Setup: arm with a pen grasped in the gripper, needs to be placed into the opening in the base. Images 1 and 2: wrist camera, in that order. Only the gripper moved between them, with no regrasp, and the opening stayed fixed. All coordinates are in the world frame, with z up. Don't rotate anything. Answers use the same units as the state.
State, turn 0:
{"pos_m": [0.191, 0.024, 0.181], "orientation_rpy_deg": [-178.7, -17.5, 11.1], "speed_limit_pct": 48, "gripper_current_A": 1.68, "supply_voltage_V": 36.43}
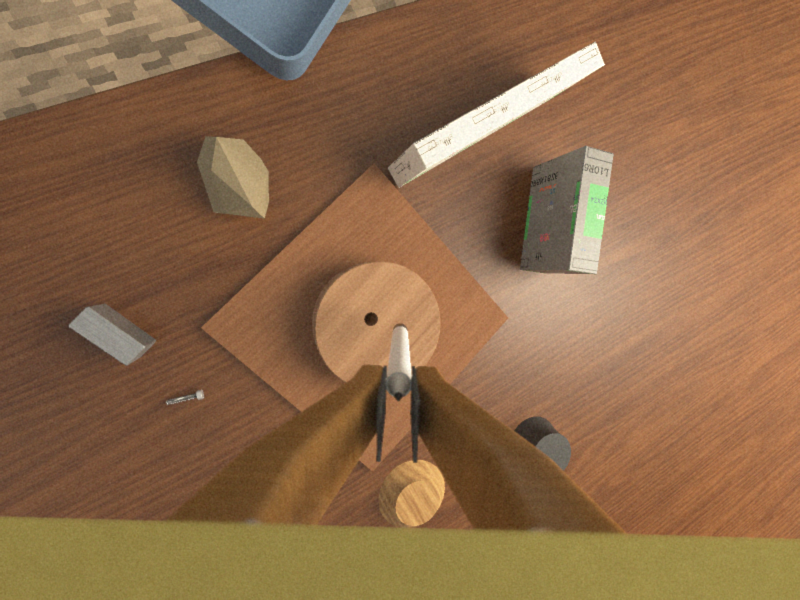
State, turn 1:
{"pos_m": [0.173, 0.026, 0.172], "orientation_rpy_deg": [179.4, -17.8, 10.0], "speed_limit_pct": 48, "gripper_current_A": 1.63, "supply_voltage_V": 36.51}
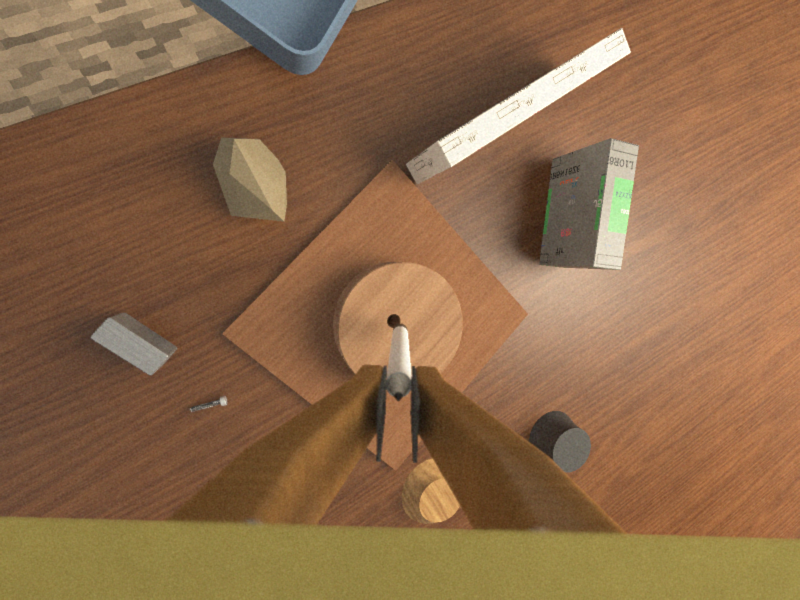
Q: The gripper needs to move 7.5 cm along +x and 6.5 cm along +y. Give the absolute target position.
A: [0.248, 0.091, 0.172]
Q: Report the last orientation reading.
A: [179.4, -17.8, 10.0]
